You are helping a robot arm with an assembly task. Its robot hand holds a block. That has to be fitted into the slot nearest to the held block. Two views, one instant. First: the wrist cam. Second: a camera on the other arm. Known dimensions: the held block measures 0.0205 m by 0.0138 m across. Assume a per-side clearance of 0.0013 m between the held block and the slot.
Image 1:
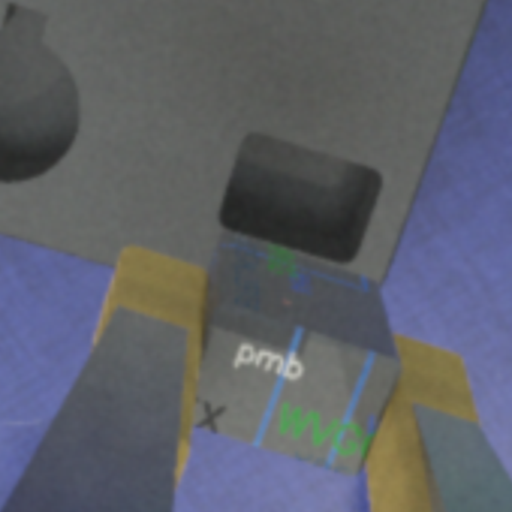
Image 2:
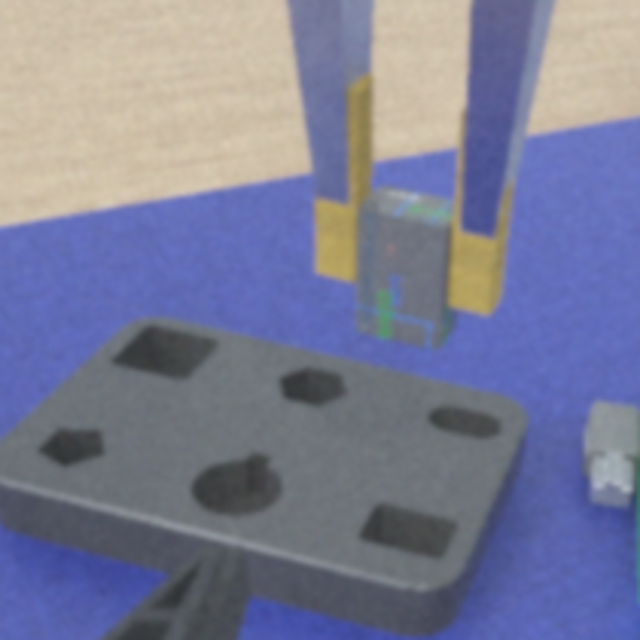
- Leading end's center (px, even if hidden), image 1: [283, 305]
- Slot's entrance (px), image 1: [300, 199]
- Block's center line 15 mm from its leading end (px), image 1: [286, 346]
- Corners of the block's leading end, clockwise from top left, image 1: [225, 233], [375, 284], [339, 376], [191, 327]
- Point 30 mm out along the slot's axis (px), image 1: [304, 259]
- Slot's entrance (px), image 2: [408, 530]
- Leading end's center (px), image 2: [406, 329]
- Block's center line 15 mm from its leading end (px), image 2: [409, 268]
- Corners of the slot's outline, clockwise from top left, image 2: [377, 501], [459, 522], [441, 560], [355, 539]
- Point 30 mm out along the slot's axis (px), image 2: [414, 436]
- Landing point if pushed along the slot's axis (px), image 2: [396, 522]
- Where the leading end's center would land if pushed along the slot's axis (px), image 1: [278, 179]
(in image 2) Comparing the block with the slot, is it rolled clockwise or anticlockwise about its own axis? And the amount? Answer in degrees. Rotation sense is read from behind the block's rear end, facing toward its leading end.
2° clockwise
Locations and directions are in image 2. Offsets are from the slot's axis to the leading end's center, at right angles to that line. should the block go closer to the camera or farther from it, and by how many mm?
closer to the camera, 3 mm
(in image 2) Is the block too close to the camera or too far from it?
Too far
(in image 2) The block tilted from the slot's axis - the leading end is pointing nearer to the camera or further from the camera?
Nearer
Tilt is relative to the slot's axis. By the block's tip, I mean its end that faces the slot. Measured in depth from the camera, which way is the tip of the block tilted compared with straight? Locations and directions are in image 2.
Toward the camera
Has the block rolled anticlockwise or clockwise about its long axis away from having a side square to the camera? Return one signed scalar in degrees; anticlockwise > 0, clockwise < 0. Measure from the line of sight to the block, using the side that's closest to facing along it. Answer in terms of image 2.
-18
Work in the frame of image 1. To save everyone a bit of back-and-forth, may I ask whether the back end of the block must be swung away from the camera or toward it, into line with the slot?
Away
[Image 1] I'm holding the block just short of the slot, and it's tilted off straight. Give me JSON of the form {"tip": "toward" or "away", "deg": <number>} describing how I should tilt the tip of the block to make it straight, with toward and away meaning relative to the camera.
{"tip": "toward", "deg": 2}
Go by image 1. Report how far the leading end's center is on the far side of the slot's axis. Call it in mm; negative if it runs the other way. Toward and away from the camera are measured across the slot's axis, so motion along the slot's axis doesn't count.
-3
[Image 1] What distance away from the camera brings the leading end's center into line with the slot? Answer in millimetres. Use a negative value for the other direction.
3
